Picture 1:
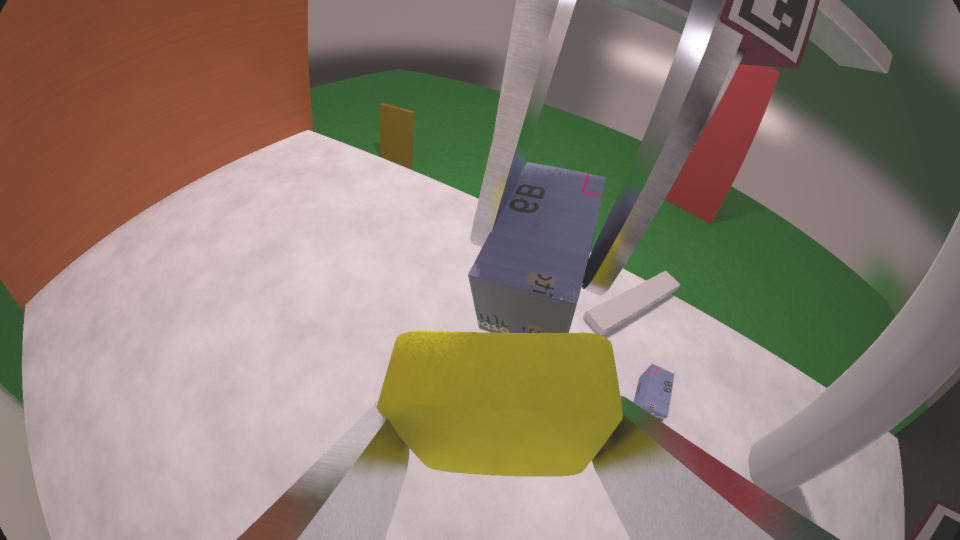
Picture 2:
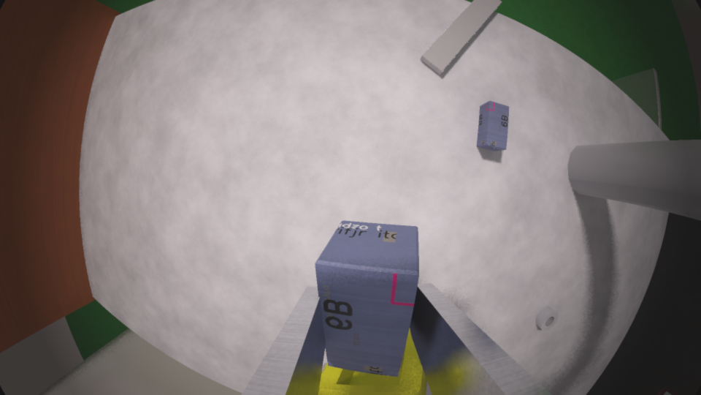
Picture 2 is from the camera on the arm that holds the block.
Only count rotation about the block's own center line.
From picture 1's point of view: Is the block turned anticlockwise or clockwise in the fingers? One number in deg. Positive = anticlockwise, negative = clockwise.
13

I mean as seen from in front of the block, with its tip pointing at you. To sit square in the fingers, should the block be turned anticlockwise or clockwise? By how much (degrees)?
clockwise, 13°
